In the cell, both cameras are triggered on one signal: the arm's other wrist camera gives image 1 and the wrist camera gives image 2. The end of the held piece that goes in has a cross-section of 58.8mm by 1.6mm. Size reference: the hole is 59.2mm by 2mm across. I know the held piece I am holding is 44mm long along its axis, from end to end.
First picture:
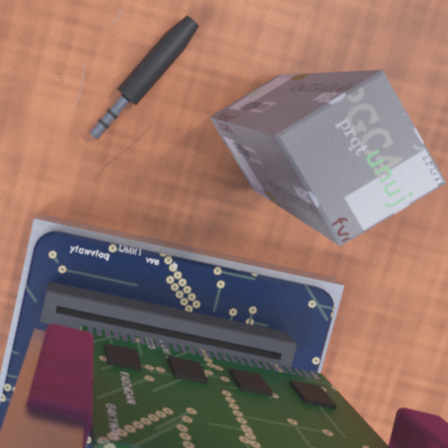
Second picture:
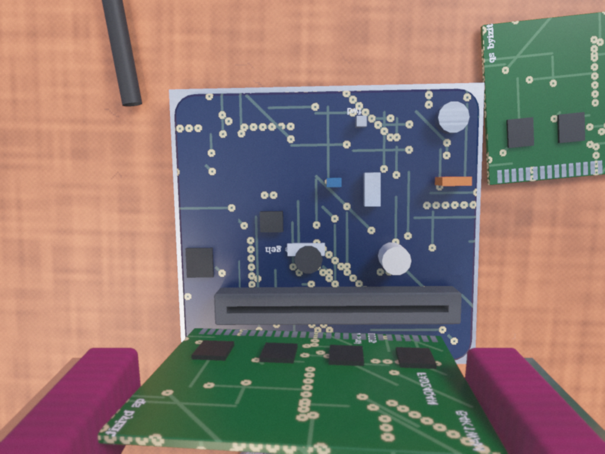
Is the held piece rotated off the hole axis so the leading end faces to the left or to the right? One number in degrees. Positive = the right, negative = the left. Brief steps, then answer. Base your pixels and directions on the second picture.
Leading end at (314, 334)
30 mm back along its center line: (303, 399)
If it were straight, that would be at (314, 397)
The difference has a component of 10.6 px to the left
At about 5.78 px/mm, that's 10.6 / 5.78 = 1.8 mm
Its rear end leans asin(1.8 / 30) = 3° that way, so its leading end points to the right
So: 3
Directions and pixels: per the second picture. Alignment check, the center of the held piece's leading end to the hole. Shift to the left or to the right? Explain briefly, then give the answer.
Leading end at (314, 334), hole at (336, 309)
Gap along the axis ≈ 12.9 mm
Pushed straight in, it lands at (314, 317)
Its miss has a component of 22.4 px to the left
Scale that way ≈ 3.74 px/mm
Offset = 22.4 / 3.74 = 6.0 mm
So: right
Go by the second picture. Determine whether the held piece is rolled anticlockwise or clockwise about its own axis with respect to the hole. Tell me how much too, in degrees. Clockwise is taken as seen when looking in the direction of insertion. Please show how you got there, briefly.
Across its leading end, its midline runs from (198, 330) to (436, 338)
Matched to the hole, that would run from (198, 332) to (436, 337)
So it's rolled about 1° clockwise
So: 1 deg clockwise
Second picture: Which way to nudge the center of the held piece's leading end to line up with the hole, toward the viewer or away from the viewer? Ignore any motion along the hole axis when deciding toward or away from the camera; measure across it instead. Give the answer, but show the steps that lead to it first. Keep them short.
The second picture: leading end at (314, 334), hole at (336, 309)
The first picture: leading end at (202, 352), hole at (169, 333)
Let g be the gap along the axis, d the offset away from the second picture's camera, and s the offset to the right in the second picture
s ≈ -6.0 mm
In the second picture it looks 5.2 mm out along the axis: 0.3 g + 0.95 d + 0.08 s = 5.2
In the first picture it looks 6.2 mm out along the axis: 0.41 g - 0.81 d - 0.41 s = 6.2
Solving: g = 12.9 mm, d = 1.9 mm
So: toward
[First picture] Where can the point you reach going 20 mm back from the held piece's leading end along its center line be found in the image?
(227, 397)
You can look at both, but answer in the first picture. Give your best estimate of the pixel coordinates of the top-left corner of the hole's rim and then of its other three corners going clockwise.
(59, 306), (280, 352), (278, 360), (57, 313)
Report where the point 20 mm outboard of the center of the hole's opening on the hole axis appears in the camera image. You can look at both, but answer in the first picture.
(180, 370)
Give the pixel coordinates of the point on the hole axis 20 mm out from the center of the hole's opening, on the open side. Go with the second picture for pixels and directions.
(340, 336)
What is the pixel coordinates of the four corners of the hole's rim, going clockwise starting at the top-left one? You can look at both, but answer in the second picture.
(228, 306), (446, 305), (446, 312), (228, 313)
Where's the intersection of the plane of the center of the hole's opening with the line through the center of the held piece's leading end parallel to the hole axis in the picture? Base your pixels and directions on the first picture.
(193, 329)
